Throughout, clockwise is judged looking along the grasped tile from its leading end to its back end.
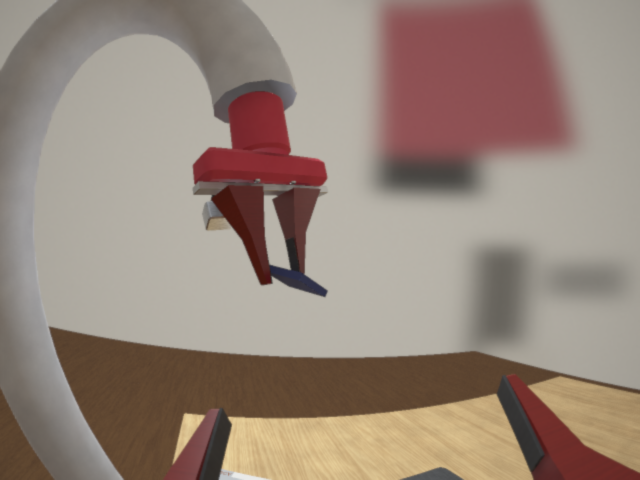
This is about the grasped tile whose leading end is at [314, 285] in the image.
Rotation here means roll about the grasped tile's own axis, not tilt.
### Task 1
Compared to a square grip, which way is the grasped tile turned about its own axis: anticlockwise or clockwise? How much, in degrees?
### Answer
Clockwise, 32.1 degrees
